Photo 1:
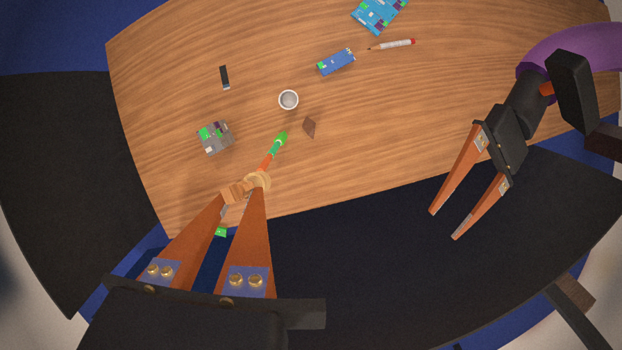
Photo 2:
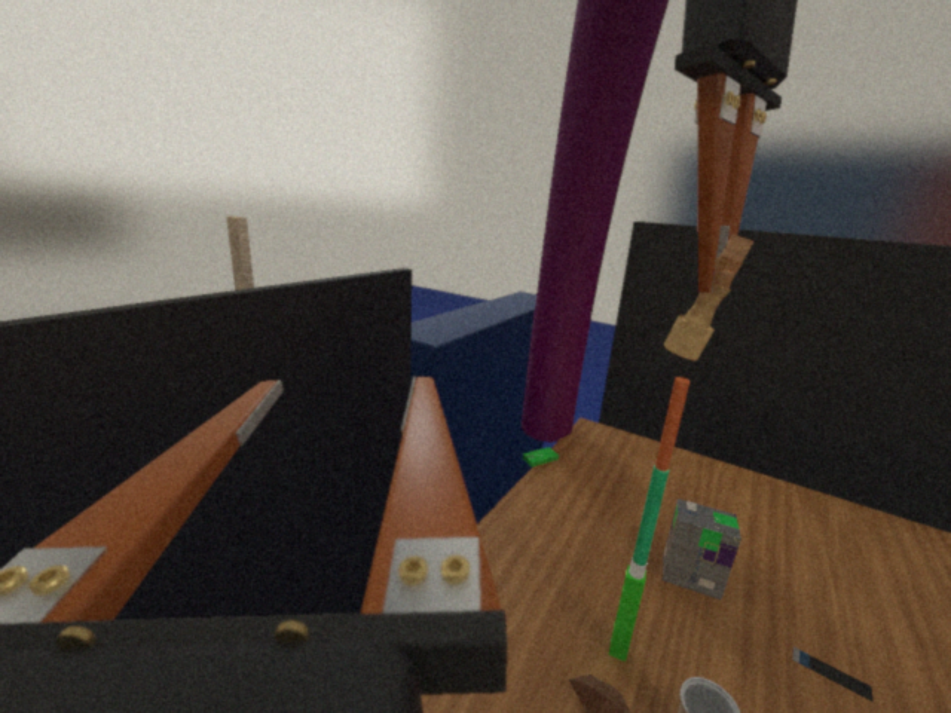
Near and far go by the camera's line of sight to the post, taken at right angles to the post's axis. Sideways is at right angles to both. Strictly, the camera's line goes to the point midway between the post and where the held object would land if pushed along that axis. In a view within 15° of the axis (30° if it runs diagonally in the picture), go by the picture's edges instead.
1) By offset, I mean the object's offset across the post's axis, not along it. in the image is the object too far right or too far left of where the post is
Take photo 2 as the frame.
too far left

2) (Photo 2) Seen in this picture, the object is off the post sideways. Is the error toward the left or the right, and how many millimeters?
Toward the left, 4.4 mm

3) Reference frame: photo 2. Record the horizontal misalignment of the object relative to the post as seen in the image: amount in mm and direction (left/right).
4.4 mm left

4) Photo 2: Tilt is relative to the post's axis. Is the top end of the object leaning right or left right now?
Right

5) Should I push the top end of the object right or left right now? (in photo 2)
Left
